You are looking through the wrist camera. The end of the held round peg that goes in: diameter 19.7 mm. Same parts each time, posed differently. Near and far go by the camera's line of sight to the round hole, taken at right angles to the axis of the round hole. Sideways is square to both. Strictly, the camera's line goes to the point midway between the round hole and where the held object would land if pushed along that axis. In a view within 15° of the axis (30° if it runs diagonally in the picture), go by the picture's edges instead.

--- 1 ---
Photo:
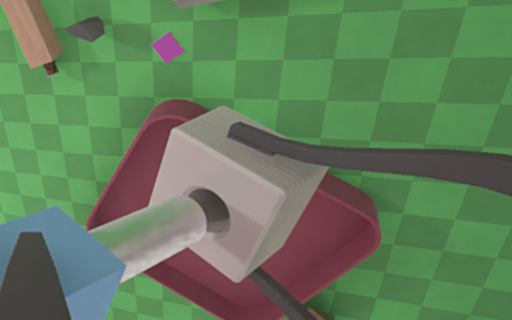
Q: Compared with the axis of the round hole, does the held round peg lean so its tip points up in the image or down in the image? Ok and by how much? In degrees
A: Down, 4°

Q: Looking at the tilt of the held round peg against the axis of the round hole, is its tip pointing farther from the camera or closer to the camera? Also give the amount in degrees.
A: Farther, 9°
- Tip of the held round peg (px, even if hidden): (184, 218)

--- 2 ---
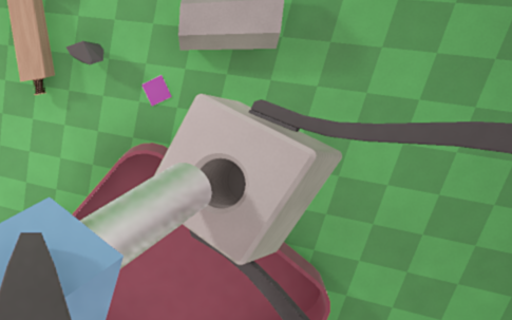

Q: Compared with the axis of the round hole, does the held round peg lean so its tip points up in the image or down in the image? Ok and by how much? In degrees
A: Up, 19°

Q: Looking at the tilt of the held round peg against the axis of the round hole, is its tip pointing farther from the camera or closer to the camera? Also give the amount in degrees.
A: Closer, 10°
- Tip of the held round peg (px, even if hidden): (189, 185)

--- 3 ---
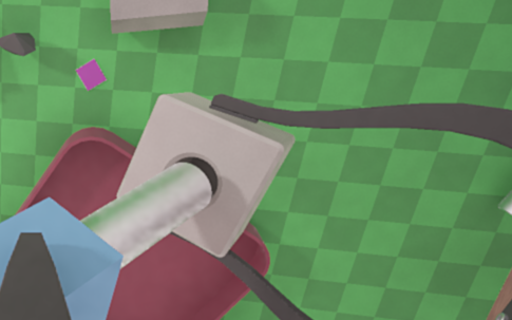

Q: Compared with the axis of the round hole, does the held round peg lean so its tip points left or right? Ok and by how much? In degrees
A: Right, 16°

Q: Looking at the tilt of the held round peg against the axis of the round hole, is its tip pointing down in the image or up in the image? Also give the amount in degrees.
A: Up, 14°
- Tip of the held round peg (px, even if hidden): (189, 185)

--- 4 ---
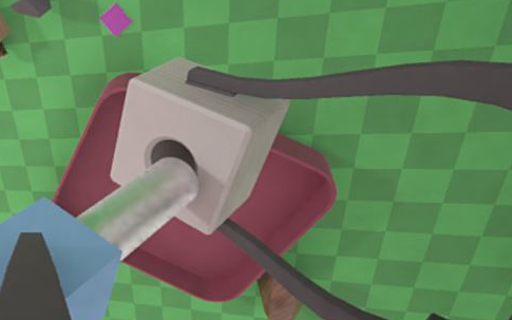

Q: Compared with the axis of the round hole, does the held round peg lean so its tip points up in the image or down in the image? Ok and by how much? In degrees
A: 0°

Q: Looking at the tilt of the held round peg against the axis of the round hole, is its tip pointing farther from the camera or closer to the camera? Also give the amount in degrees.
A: 0°
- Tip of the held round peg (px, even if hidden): (176, 179)

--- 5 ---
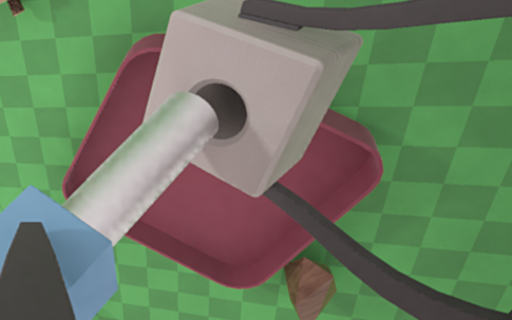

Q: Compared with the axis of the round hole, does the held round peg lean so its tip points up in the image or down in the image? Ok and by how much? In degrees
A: Up, 14°

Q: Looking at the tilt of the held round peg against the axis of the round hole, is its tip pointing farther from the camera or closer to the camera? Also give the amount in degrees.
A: Closer, 17°
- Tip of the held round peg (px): (193, 113)

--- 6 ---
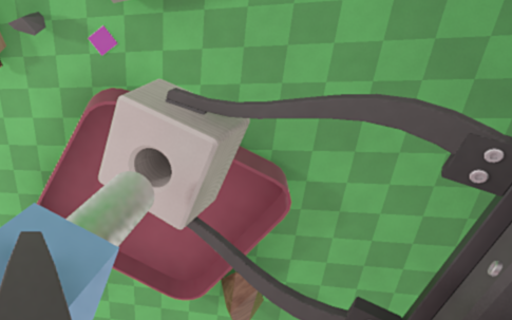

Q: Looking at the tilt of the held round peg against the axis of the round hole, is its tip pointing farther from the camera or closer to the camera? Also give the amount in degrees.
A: Farther, 11°
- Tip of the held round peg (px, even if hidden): (132, 192)

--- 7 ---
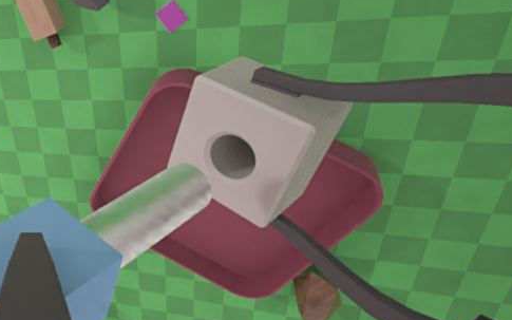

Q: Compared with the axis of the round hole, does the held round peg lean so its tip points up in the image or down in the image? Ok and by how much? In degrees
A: 0°

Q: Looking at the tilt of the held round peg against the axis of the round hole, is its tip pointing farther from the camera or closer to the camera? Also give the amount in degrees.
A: 0°
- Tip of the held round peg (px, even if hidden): (189, 185)

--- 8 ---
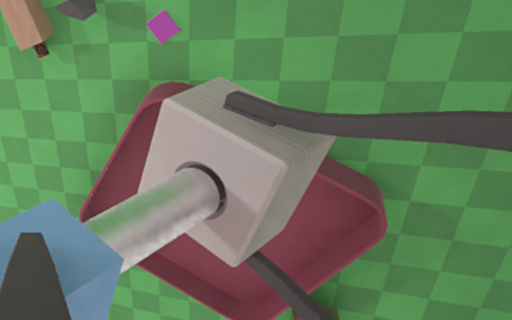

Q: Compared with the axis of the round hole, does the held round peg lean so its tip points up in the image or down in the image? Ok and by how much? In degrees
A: 0°

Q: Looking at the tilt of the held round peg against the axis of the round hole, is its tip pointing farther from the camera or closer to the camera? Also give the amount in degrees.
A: 0°
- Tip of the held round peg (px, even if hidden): (197, 191)
